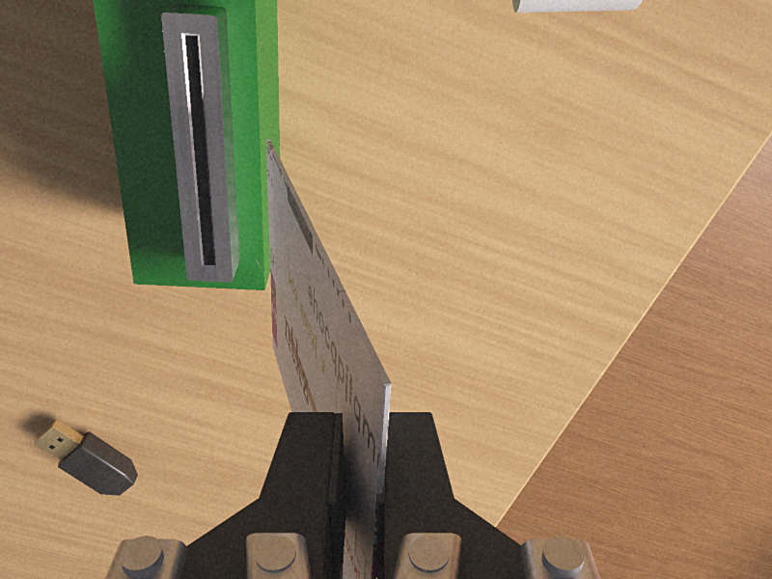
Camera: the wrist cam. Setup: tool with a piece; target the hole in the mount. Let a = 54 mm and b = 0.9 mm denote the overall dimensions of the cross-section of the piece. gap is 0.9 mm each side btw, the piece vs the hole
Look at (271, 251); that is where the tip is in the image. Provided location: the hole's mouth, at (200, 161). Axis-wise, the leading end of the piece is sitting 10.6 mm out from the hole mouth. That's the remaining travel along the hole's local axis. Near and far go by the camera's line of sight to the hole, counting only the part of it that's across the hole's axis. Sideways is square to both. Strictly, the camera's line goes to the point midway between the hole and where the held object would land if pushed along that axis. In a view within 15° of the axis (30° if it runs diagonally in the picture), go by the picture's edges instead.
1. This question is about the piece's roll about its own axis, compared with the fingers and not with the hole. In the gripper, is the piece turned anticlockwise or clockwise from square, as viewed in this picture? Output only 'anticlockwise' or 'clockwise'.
clockwise
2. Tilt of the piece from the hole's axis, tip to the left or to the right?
left
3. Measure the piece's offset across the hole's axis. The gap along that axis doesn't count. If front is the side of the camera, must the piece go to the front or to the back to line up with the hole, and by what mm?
To the front, 9 mm.
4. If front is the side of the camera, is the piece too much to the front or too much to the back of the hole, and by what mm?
Too much to the back, 9 mm.
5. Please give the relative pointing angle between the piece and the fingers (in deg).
17°
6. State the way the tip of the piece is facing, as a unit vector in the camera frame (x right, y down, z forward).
[-0.29, -0.50, 0.81]
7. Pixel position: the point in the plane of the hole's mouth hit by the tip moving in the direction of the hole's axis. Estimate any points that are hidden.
(277, 231)
